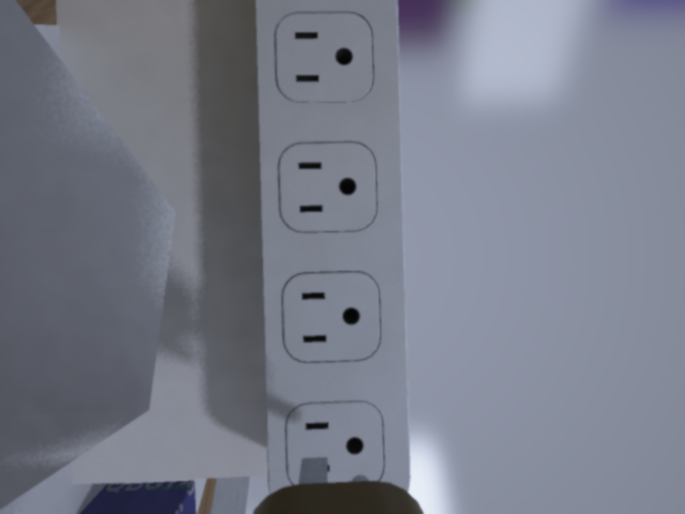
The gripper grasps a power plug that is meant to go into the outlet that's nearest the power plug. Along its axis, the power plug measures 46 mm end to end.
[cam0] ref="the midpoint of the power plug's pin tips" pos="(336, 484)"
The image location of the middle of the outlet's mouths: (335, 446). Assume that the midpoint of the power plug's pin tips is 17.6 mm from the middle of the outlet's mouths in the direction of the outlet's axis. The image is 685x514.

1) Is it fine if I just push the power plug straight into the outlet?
Yes. It's lined up and straight, so push it straight in.
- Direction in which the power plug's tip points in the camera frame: [-0.03, -0.02, 1.00]
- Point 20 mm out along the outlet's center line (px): (335, 491)
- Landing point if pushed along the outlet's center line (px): (335, 446)
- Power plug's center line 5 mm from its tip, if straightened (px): (336, 497)
